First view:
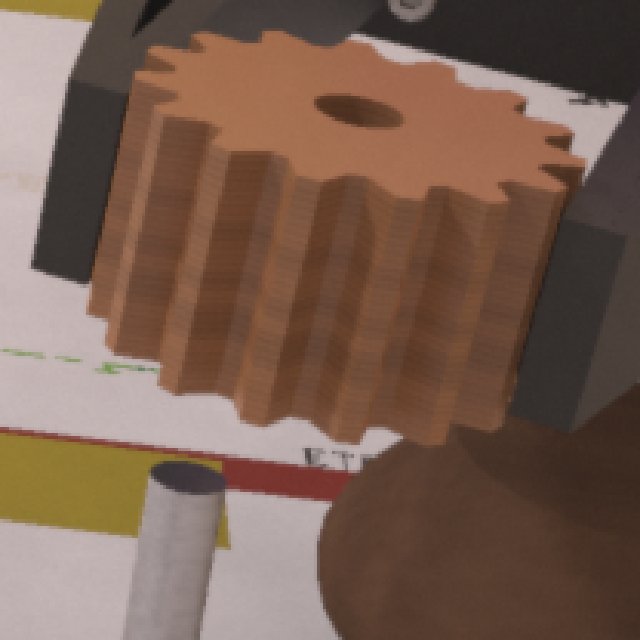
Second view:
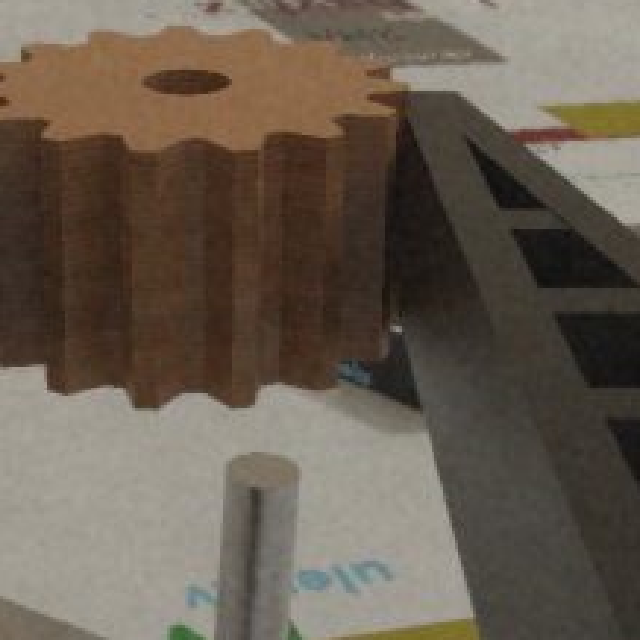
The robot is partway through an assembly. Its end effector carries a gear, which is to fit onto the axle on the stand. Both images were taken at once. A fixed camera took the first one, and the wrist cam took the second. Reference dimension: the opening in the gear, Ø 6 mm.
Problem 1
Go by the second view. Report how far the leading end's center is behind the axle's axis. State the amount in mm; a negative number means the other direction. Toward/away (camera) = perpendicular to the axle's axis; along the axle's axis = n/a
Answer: -0.3
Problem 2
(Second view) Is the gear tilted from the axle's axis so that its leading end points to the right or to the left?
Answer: right
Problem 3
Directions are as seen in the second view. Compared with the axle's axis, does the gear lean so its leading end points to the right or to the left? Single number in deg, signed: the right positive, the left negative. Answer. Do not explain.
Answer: 3
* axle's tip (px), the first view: [188, 477]
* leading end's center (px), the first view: [302, 344]
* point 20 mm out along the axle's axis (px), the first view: [234, 208]
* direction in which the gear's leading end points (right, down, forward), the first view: [-0.13, 0.89, 0.43]
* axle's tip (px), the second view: [263, 470]
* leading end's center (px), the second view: [186, 316]
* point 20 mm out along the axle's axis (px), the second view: [282, 207]
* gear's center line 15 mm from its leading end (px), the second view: [186, 108]
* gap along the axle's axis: 11.7 mm
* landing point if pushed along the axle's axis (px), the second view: [177, 466]
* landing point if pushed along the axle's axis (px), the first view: [273, 500]
